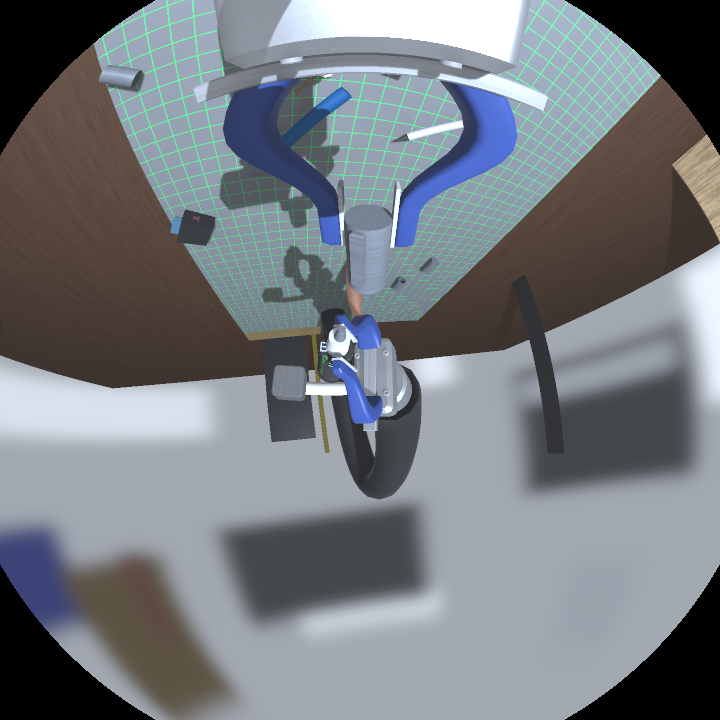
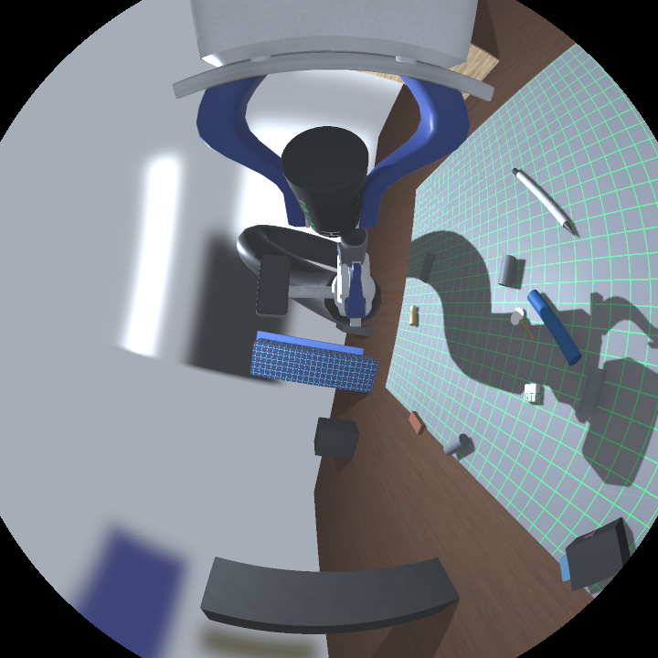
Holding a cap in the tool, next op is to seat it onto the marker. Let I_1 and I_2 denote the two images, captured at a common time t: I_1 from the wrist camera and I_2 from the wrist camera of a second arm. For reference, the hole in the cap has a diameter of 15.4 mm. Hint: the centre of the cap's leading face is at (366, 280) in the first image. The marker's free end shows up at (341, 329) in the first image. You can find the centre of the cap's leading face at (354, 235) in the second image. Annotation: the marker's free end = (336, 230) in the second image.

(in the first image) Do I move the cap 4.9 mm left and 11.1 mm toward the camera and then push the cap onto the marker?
Not yet. Tilt the cap's back end 11° right, pivoting on its leading end. Then make that move, and push it straight on.
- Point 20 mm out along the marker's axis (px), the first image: (347, 308)
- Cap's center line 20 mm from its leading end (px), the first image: (367, 247)
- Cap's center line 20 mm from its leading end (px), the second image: (353, 248)
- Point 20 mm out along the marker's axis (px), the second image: (337, 241)
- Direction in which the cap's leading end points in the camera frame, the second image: [-0.08, -0.10, -0.99]
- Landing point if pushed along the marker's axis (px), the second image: (355, 216)
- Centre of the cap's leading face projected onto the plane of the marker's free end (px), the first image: (355, 315)
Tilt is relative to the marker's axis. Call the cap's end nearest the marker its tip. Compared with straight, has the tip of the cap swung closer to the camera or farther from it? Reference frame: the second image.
farther
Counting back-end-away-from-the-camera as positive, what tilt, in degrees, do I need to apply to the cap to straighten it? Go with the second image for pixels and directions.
11 degrees
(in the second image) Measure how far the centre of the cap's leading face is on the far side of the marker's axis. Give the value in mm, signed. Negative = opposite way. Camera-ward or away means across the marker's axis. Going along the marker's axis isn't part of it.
7.1
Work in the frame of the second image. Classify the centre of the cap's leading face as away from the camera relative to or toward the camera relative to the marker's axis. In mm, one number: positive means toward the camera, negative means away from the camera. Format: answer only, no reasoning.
-7.1
